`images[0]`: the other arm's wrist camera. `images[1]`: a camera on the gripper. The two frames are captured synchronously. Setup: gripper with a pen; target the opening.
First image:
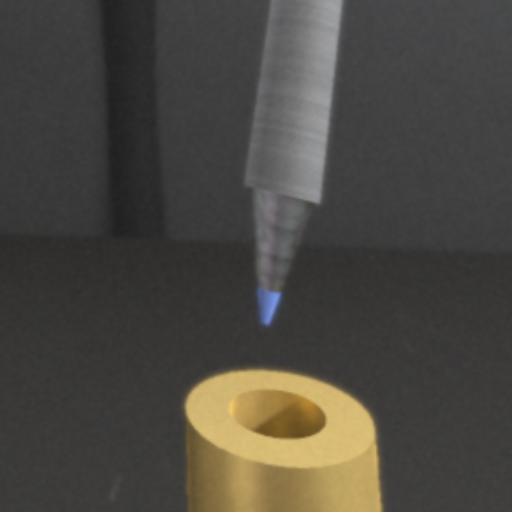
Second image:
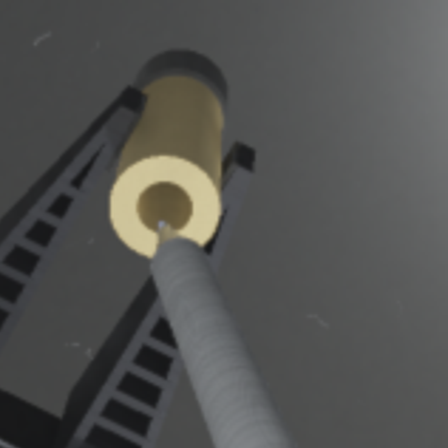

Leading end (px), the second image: (161, 223)
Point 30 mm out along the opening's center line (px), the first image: (263, 141)

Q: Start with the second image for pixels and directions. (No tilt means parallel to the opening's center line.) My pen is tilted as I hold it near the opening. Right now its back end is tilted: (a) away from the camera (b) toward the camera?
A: b

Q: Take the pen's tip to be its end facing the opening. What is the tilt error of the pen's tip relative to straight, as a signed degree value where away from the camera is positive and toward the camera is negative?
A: +3°
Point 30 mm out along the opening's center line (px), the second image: (152, 293)

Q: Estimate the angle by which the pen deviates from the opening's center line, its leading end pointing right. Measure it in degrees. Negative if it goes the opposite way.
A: -15
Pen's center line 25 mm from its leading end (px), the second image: (191, 294)
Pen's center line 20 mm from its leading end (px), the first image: (286, 152)
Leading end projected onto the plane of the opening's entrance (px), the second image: (164, 200)
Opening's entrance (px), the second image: (164, 208)
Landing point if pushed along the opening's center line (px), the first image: (268, 406)
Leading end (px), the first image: (264, 323)

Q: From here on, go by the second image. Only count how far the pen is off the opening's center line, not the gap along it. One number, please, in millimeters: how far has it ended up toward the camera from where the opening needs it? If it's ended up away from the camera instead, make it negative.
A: +1.4 mm

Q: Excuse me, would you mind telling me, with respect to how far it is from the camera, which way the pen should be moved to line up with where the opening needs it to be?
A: Farther from the camera
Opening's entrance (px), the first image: (277, 412)

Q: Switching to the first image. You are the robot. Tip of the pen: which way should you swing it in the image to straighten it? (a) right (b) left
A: a
